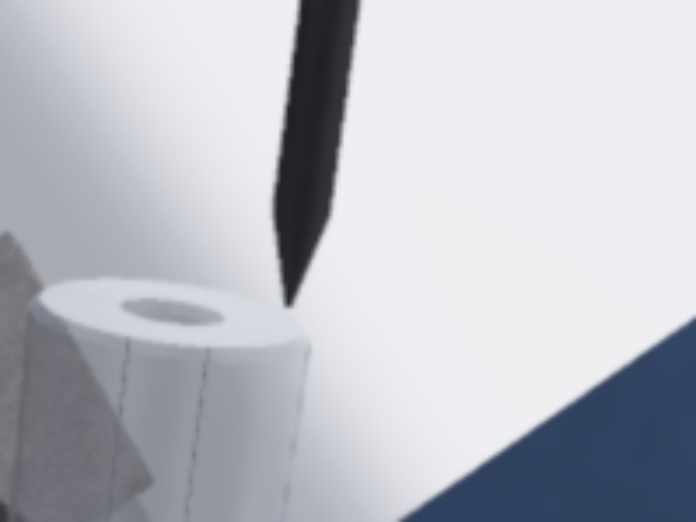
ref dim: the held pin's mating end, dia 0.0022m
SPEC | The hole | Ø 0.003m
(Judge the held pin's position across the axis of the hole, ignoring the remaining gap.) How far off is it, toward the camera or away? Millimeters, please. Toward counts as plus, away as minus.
+1.3 mm
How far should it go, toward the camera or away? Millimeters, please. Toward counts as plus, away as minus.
-1.3 mm
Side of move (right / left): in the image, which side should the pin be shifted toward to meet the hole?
Left
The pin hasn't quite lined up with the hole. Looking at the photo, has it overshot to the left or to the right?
It has overshot to the right.
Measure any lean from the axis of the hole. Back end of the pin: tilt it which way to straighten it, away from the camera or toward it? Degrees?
Toward the camera, 12.2°
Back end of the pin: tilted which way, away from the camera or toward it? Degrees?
Away from the camera, 12.2°
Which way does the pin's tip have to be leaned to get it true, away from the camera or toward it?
Away
